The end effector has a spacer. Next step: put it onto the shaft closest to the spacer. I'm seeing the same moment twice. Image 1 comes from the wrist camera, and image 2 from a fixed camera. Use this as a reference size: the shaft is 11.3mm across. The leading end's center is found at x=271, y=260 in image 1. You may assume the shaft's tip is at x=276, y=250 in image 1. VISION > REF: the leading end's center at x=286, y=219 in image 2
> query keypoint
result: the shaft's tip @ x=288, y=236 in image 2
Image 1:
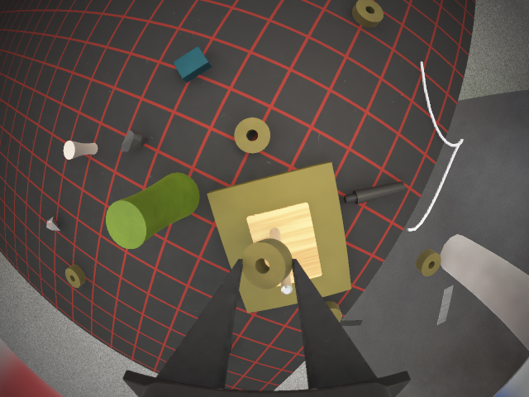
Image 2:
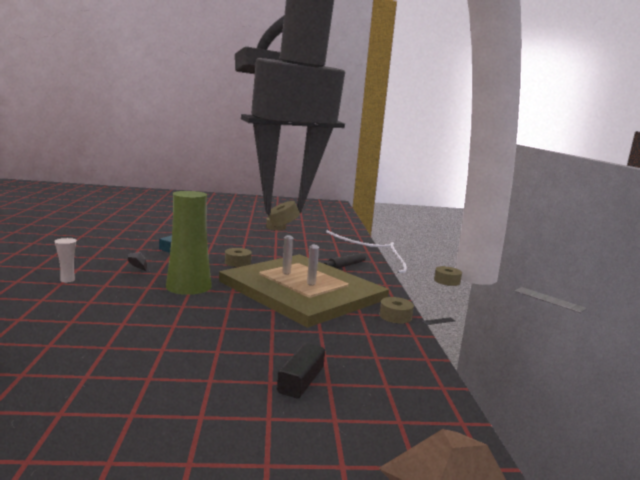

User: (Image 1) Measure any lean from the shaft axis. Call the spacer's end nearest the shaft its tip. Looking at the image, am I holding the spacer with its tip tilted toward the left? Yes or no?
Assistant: No

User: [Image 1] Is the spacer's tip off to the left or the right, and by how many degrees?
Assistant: The right, 24.2°

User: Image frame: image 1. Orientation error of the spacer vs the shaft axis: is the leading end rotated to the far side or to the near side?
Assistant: Far side

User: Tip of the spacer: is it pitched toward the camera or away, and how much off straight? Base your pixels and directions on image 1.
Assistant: Away, 12.5°
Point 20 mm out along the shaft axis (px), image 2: x=289, y=220
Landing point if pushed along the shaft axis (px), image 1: x=270, y=249
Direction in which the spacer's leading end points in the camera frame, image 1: [0.44, -0.02, 0.90]
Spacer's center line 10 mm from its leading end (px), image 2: x=282, y=212

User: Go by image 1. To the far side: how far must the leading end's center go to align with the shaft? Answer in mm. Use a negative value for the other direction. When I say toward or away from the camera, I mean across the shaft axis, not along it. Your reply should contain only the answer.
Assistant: 1.2
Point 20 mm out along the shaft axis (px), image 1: x=277, y=260

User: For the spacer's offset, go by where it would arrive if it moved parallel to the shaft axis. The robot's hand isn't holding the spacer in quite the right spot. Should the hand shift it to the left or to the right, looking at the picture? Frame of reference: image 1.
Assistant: It should shift it to the right.

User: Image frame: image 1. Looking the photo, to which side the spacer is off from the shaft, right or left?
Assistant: Left
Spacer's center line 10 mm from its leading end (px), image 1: x=266, y=263
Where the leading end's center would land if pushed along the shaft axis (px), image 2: x=285, y=236
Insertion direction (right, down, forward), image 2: [-0.08, 0.96, 0.27]

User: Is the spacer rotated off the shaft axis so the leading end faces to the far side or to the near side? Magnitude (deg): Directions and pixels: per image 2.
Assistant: 3.2° to the far side

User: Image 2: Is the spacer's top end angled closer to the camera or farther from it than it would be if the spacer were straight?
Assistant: It's angled closer to the camera.
